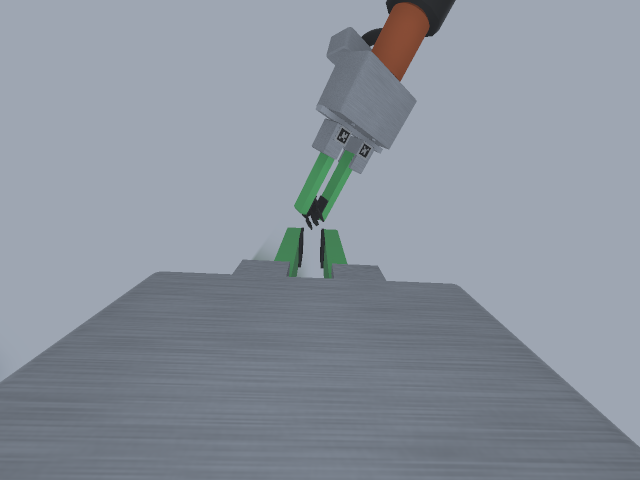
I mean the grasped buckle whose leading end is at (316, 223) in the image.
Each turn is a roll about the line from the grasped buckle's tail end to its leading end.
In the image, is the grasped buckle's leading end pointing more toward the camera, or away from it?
Toward
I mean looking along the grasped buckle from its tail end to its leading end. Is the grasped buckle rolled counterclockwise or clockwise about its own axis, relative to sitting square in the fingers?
Counterclockwise
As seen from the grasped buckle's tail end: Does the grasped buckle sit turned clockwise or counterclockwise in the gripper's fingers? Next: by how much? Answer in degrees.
Counterclockwise, 23 degrees
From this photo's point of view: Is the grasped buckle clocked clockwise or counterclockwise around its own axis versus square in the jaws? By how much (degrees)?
Clockwise, 23 degrees
